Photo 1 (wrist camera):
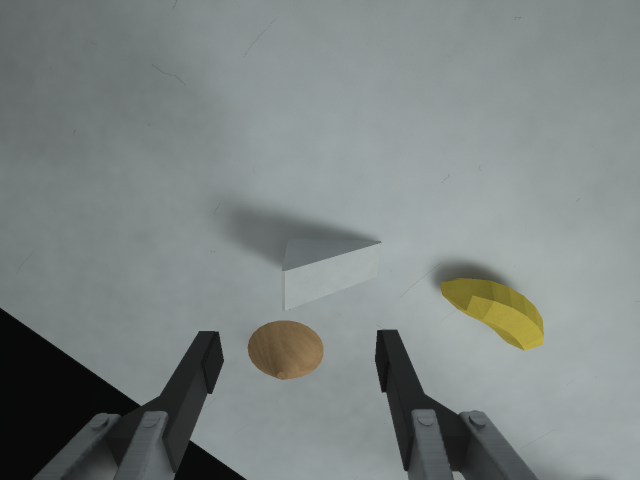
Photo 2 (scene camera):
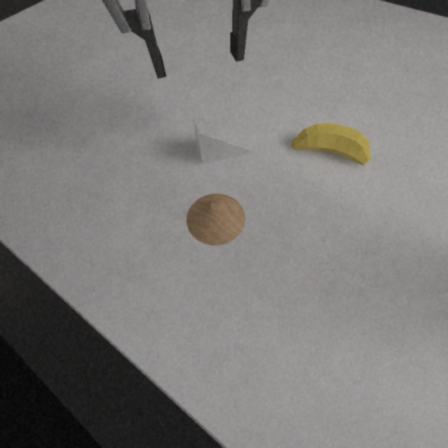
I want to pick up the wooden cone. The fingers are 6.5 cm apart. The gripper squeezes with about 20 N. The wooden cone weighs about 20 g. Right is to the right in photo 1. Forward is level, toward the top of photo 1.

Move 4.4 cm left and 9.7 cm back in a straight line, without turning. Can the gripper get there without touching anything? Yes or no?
Yes
